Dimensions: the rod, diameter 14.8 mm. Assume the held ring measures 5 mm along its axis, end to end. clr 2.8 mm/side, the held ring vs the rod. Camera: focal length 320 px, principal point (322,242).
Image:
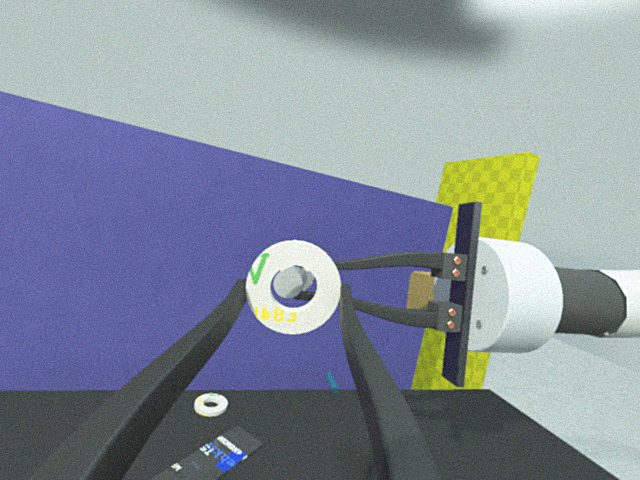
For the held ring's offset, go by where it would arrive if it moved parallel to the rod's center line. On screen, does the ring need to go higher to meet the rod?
No
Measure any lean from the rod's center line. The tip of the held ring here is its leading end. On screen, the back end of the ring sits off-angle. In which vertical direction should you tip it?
Up
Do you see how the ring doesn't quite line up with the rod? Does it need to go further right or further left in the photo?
It needs to go further left.
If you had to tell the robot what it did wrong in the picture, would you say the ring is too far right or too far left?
I'd say it's too far right.
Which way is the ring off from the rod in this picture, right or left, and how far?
Right, 5 mm
